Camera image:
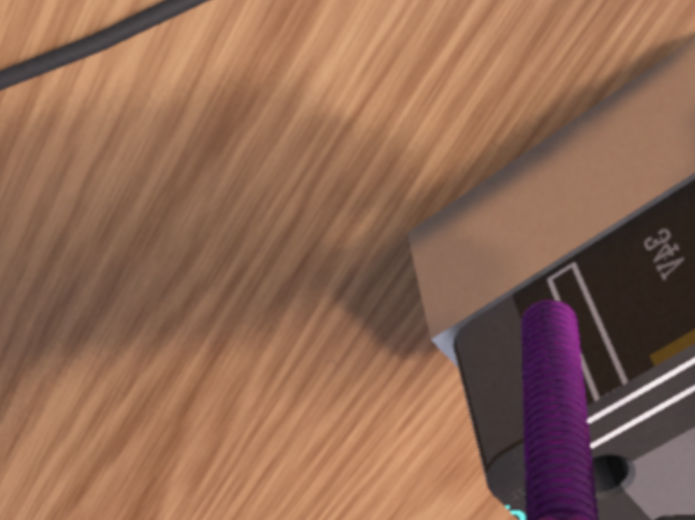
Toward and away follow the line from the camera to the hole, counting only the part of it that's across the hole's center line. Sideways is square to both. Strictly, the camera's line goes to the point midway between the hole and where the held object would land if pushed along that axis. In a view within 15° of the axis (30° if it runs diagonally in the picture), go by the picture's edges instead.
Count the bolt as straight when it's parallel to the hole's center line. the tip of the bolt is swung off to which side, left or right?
right
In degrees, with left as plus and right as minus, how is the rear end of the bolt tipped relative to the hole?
+9°
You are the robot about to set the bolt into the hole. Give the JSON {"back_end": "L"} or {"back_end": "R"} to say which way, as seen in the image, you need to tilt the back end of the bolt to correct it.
{"back_end": "R"}
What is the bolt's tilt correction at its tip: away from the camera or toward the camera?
The tip needs 7° toward the camera.
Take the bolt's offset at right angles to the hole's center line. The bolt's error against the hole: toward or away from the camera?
Toward
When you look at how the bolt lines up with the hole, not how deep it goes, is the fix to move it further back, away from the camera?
Yes
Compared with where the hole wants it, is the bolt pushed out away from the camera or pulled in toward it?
Pulled in
